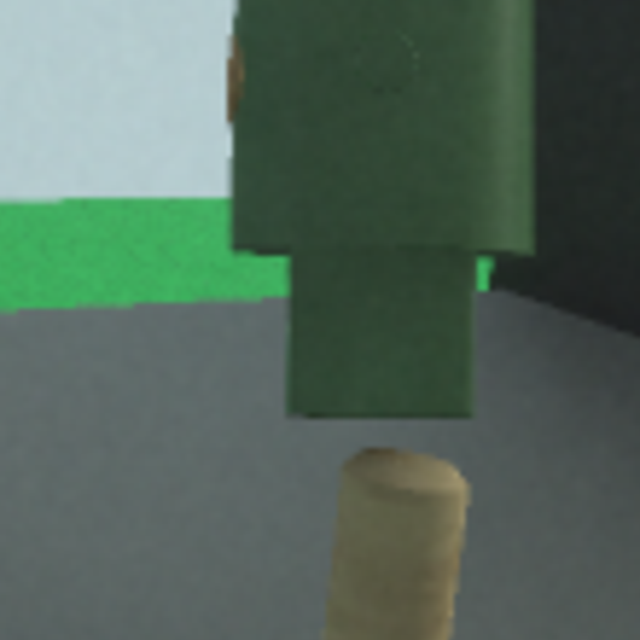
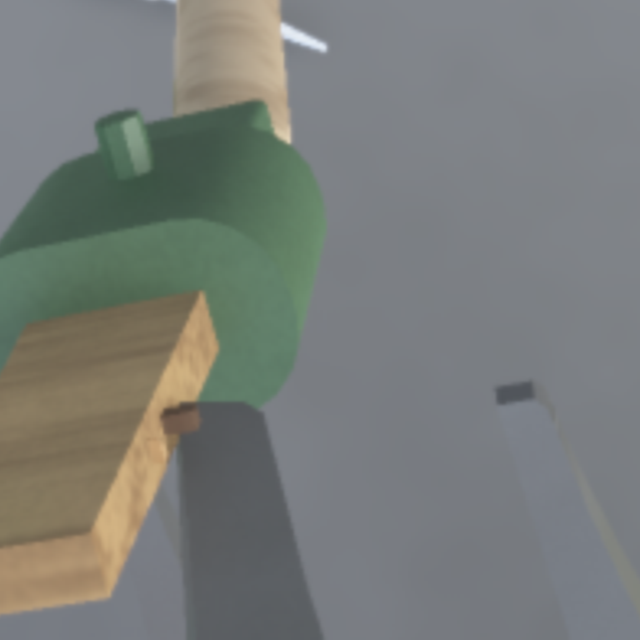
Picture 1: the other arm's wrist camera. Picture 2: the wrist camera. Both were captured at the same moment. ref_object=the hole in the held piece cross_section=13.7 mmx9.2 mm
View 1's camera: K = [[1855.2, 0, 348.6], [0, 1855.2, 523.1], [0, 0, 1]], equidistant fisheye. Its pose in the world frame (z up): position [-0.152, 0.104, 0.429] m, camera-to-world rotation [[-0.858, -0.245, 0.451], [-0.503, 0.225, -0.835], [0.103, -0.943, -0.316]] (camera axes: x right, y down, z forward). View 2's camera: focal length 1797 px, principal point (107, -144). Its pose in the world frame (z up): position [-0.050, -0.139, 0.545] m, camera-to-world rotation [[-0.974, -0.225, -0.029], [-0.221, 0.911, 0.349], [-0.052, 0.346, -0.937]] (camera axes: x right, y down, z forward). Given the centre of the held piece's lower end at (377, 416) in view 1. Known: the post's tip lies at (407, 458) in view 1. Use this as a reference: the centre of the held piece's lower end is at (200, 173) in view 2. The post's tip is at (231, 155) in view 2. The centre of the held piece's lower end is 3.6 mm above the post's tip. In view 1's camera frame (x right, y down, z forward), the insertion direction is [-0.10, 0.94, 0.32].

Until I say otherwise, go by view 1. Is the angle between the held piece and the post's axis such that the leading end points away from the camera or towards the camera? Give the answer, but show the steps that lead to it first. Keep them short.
If it were straight, the held piece would be seen about 75° from end-on
It's seen about 88° from end-on
Its tail end leans 88 - 75 = 13° away from the camera, so its leading end points towards the camera
Answer: towards
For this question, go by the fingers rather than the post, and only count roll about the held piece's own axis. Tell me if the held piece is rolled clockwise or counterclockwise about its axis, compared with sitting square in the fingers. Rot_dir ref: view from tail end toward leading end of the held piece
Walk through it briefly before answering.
Across its leading end, its midline runs from (286, 415) to (469, 418)
Square in the fingers, that would run from (291, 414) to (467, 418)
So it's rolled about 17° counterclockwise
Answer: counterclockwise
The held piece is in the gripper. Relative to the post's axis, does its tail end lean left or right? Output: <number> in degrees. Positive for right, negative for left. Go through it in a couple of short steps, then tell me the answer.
Leading end at (377, 416)
30 mm back along its center line: (382, 104)
If it were straight, that would be at (412, 104)
The difference has a component of 31.1 px left
At about 10.66 px/mm, that's 31.1 / 10.66 = 2.9 mm
Its tail end leans asin(2.9 / 30) = 6° that way, so its leading end points right
Answer: -6
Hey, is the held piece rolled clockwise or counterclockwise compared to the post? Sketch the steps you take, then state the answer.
Across its leading end, its midline runs from (286, 415) to (469, 418)
Matched to the post, that would run from (292, 414) to (465, 419)
So it's rolled about 20° counterclockwise
Answer: counterclockwise
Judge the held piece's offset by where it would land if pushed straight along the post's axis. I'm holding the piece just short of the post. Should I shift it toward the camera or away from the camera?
I should shift it toward the camera.
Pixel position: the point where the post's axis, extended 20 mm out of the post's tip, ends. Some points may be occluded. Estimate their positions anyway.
(431, 253)
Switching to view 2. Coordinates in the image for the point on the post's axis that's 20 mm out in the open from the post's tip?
(234, 262)
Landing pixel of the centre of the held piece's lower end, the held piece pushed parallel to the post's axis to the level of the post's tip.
(200, 156)
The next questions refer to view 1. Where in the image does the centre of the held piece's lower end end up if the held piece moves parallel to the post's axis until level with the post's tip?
(373, 452)
